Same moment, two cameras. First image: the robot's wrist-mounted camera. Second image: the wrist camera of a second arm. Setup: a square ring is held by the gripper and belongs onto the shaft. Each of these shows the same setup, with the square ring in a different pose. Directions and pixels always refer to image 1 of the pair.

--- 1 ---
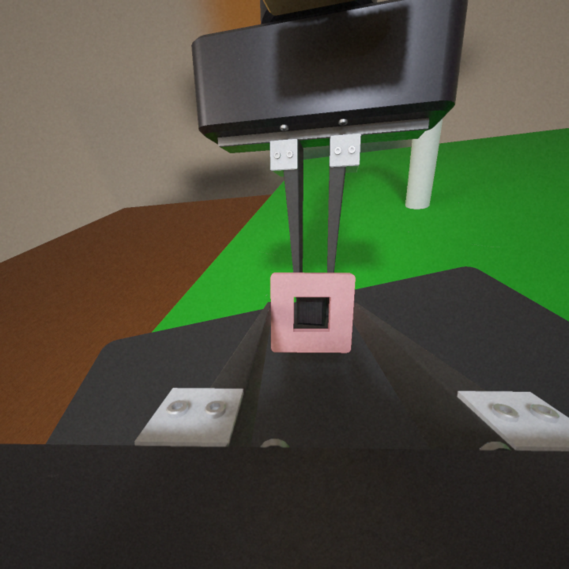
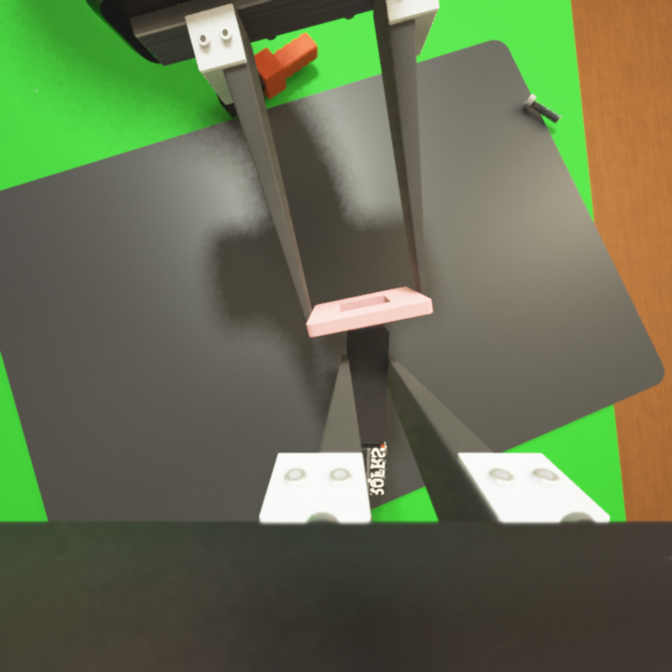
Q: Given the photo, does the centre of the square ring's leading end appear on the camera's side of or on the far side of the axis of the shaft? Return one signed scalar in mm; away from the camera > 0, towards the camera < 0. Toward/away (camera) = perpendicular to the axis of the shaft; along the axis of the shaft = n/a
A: -2.7
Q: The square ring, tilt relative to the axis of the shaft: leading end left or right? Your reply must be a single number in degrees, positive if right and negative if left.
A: -11
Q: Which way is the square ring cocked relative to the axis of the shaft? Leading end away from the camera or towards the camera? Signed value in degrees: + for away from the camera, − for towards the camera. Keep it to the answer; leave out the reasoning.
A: 4
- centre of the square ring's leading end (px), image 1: [311, 311]
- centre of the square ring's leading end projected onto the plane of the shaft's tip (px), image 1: [312, 309]
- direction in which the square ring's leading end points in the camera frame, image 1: [0.01, -0.21, 0.98]

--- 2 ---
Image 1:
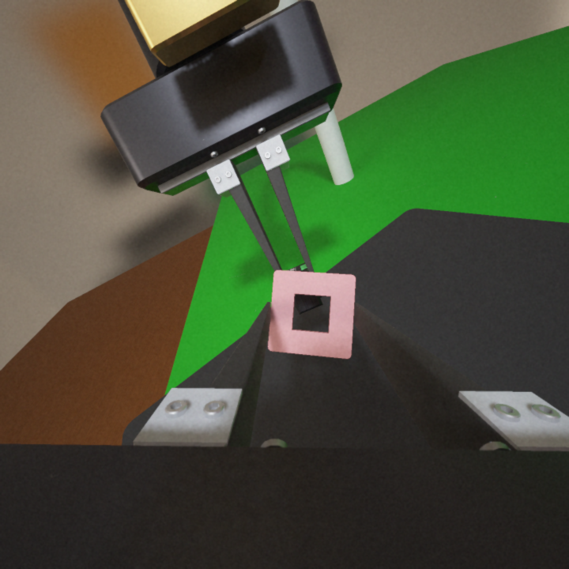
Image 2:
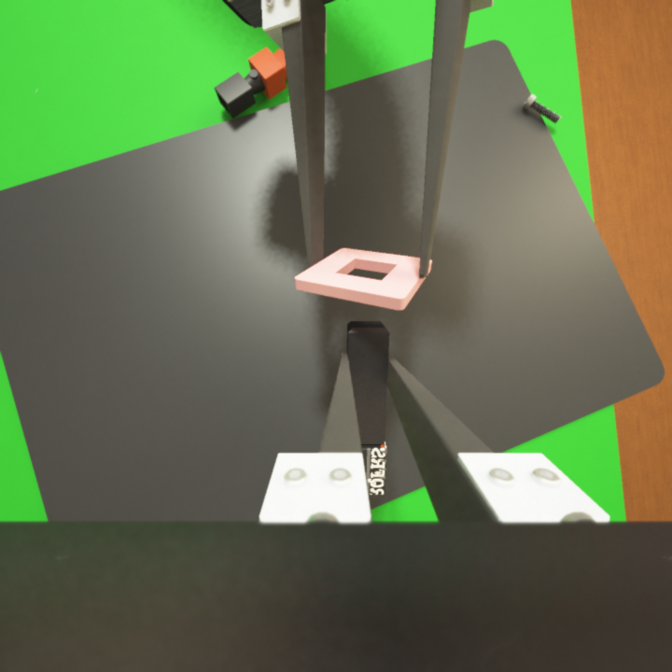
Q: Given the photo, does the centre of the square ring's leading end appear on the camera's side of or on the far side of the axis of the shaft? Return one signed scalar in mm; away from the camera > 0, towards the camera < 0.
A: 3.6
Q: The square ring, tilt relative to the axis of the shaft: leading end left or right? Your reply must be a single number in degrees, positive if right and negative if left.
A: 1
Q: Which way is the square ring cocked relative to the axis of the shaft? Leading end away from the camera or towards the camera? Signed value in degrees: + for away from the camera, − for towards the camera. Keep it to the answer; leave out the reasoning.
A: 18
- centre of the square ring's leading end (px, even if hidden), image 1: [311, 312]
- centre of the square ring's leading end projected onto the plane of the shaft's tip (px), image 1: [308, 303]
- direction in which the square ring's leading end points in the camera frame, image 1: [0.12, 0.08, 0.99]

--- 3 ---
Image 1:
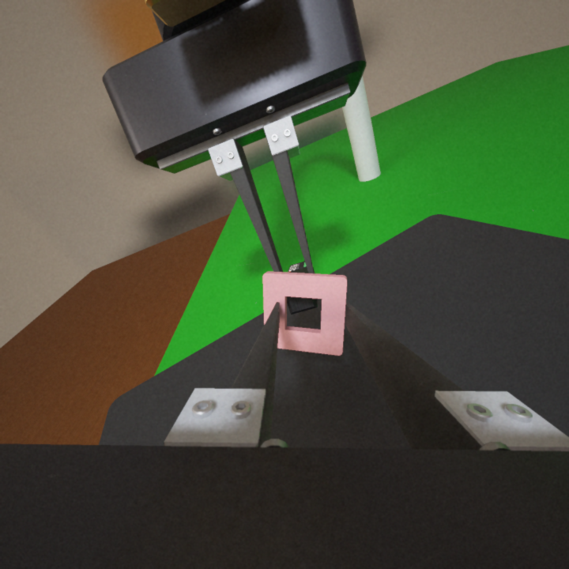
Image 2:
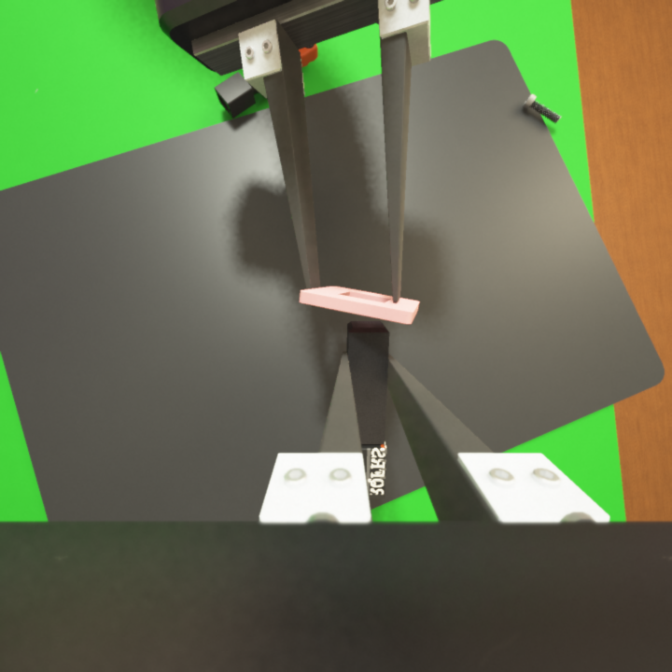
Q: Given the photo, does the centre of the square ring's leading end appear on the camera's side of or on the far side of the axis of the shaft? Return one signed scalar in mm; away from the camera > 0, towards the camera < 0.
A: 5.8
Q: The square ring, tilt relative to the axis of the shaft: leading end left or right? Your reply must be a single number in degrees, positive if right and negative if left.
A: 8
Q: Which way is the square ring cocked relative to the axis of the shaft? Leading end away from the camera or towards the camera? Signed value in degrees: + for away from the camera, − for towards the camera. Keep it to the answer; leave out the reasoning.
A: -3
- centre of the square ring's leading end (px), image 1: [304, 311]
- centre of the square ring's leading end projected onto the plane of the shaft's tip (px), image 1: [304, 307]
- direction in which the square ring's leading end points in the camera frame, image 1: [0.23, -0.27, 0.93]

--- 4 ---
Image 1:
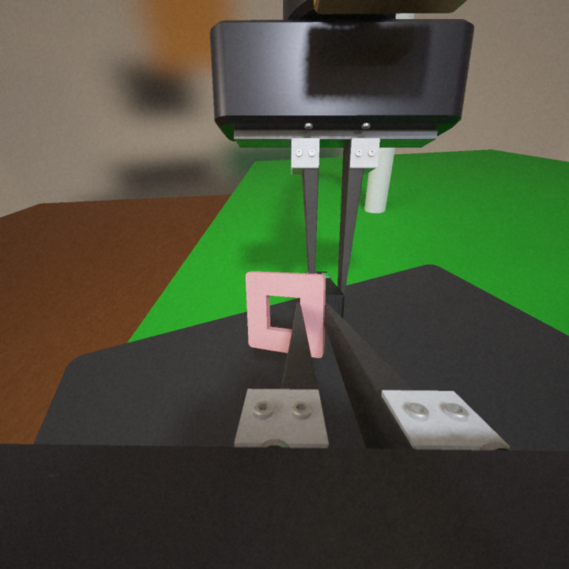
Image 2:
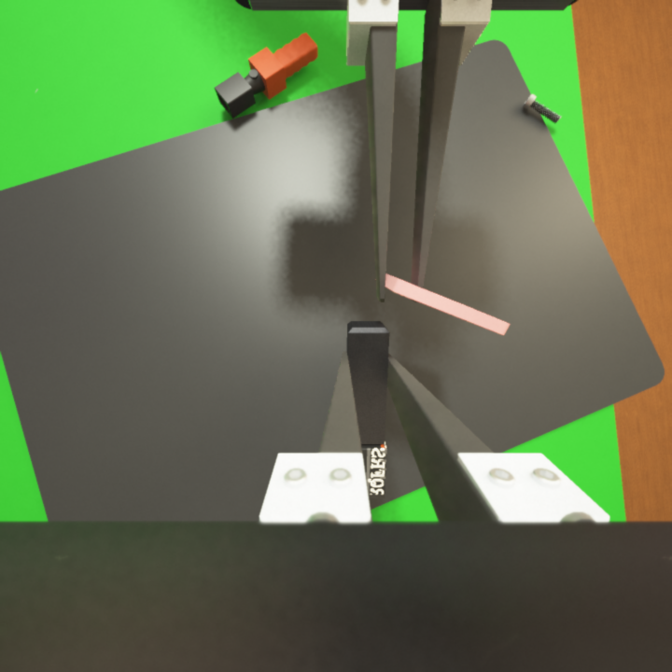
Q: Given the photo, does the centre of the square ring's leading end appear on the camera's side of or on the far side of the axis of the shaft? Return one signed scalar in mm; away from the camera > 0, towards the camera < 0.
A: -8.9
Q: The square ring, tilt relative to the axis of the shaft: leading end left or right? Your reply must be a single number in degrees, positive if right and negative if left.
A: 20
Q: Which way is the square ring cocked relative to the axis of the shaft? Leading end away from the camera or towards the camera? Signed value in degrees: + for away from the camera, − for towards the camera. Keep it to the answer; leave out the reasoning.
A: 7
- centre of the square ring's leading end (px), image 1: [286, 311]
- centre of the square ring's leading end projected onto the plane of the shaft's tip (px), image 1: [286, 307]
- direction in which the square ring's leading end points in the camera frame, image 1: [0.37, -0.18, 0.91]
